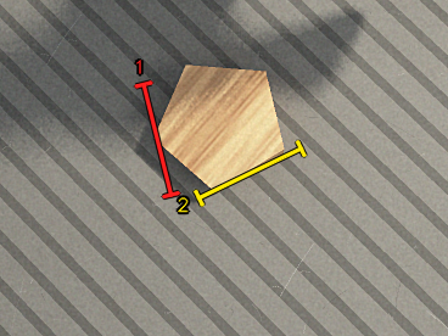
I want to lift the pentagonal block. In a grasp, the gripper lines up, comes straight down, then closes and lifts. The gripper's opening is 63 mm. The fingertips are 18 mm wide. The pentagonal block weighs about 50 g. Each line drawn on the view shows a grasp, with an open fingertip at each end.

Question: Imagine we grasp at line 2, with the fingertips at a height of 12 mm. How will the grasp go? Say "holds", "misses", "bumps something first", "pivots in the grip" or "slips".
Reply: holds
